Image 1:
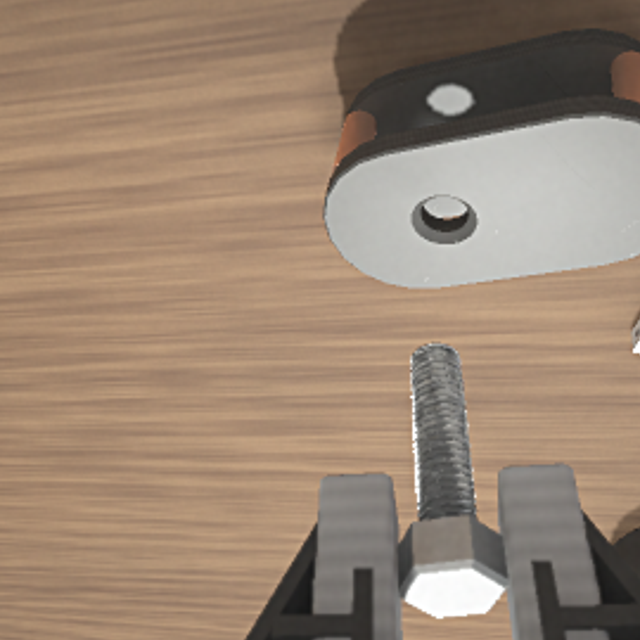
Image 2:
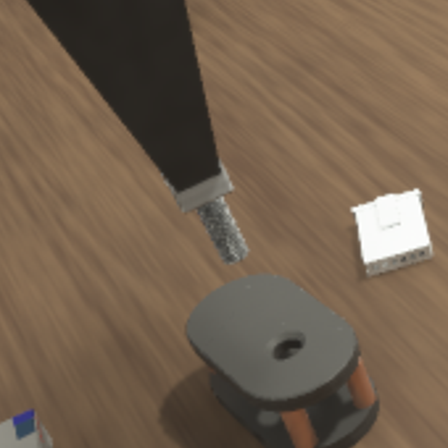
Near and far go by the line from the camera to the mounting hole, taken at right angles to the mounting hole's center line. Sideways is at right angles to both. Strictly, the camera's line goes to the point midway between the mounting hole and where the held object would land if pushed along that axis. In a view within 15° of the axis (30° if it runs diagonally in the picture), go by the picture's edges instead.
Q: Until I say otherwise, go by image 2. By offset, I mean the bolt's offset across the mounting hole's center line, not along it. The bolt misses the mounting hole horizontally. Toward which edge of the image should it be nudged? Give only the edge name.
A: right

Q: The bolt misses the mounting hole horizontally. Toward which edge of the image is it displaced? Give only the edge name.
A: left

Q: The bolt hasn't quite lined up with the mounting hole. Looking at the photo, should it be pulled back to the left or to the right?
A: It should be pulled back to the right.

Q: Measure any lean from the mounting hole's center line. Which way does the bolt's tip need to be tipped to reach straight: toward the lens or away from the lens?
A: Away from the lens, by 8°.
